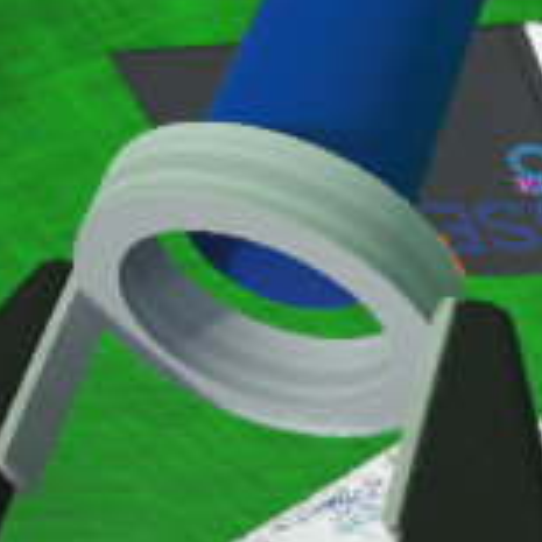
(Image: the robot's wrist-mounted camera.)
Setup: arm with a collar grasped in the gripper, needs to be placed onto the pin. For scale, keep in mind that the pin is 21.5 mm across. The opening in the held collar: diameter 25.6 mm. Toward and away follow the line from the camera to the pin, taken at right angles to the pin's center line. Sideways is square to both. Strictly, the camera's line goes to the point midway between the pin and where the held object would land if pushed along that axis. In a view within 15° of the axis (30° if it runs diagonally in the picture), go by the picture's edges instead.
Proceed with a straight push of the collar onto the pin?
Yes. It's lined up and straight, so guide it straight on.

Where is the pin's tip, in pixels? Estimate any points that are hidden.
(278, 245)

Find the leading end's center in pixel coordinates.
(281, 253)

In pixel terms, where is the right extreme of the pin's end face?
(374, 285)

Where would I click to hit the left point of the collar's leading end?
(108, 175)

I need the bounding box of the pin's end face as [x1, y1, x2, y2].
[182, 175, 376, 309]

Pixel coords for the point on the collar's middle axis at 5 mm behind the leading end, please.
(265, 297)

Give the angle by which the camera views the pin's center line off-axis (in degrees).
57

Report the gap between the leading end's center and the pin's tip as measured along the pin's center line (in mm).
0.2

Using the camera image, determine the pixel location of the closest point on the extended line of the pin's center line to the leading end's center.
(277, 247)

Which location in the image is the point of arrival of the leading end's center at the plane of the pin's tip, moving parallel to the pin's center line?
(282, 252)
